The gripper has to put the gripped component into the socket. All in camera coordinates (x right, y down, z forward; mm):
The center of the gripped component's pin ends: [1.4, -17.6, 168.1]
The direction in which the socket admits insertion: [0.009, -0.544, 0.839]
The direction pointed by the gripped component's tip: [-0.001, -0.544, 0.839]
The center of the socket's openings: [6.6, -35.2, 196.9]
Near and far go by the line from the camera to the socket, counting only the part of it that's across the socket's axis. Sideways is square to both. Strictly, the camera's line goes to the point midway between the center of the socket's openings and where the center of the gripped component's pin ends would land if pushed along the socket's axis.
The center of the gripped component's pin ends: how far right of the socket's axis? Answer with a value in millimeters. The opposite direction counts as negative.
-5
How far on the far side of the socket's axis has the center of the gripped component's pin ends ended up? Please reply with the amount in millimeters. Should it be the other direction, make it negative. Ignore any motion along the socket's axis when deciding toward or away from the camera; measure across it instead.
-1
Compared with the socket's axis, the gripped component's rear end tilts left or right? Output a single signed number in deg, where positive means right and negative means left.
1
